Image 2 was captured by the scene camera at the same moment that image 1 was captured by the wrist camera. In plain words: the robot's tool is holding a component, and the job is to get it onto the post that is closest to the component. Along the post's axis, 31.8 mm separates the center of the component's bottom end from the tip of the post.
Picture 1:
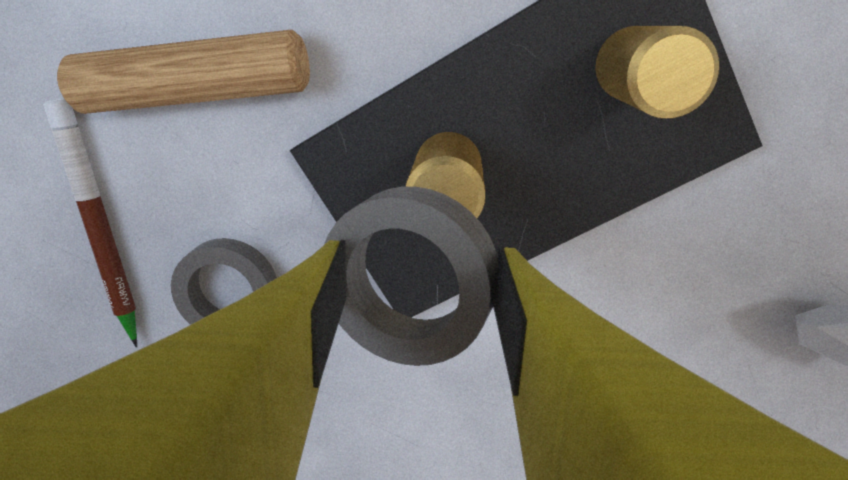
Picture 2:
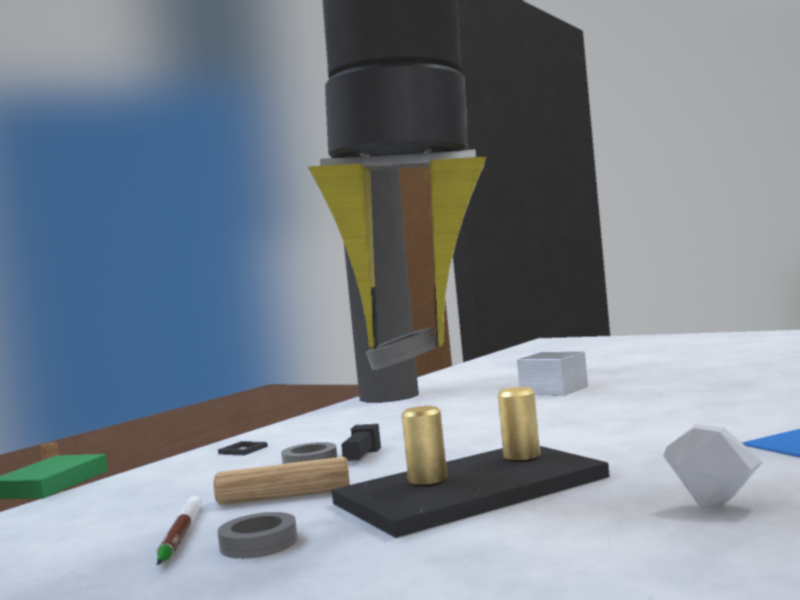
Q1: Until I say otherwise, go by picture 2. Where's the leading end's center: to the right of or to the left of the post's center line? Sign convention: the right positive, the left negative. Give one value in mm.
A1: -6
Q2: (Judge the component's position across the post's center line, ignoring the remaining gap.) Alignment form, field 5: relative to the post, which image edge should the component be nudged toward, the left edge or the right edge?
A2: Right edge
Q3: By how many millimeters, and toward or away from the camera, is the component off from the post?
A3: 8 mm toward the camera.
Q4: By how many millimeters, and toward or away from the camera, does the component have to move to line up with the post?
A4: 8 mm away from the camera.
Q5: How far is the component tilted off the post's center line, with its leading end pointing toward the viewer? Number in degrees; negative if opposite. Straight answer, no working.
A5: 1
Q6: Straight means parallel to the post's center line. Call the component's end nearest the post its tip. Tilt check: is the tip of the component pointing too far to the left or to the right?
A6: right
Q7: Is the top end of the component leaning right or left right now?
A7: Left
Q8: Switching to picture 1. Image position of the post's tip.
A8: [444, 197]
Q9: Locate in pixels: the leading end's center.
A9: [416, 268]
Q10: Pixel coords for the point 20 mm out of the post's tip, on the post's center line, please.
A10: [441, 220]
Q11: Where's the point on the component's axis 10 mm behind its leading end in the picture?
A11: [401, 285]
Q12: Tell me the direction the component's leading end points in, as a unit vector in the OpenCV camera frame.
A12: [0.32, -0.32, 0.89]
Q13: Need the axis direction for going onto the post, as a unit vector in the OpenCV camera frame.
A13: [0.07, -0.35, 0.93]
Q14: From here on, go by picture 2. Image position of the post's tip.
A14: [420, 408]
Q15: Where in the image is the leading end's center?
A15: [405, 357]
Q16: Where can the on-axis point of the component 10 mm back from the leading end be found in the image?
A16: [399, 340]
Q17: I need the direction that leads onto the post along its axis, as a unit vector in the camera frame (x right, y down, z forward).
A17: [0.10, 0.99, 0.04]
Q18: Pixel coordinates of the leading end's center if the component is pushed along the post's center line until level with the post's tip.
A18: [411, 412]
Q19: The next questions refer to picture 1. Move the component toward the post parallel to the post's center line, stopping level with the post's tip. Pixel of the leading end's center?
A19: [425, 224]
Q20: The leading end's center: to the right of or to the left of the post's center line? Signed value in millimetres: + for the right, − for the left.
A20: -4
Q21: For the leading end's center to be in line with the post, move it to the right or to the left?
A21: right
